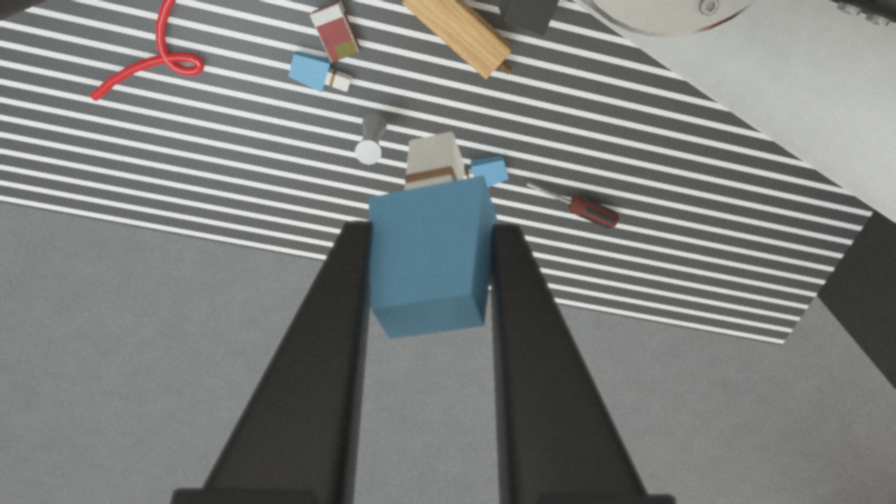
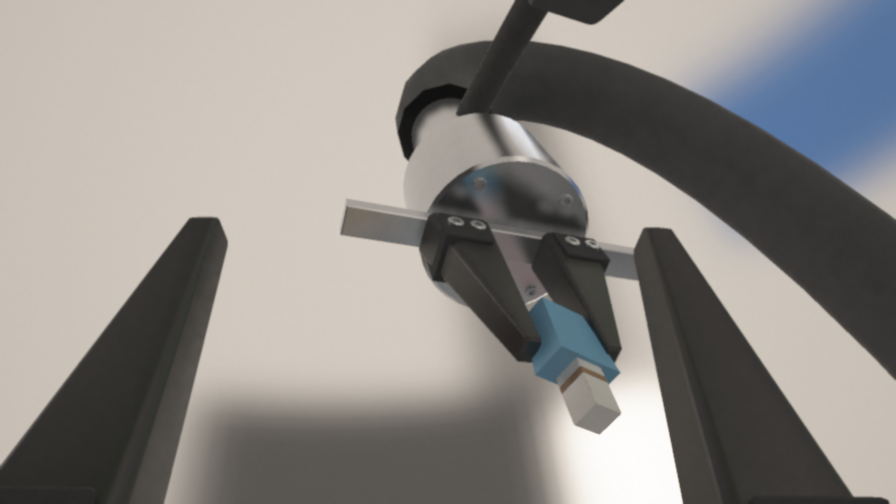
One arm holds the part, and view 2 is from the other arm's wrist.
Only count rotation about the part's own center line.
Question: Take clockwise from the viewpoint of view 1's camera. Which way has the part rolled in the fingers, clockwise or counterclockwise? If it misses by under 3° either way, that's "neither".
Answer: Counterclockwise
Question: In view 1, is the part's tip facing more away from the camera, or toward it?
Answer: Away
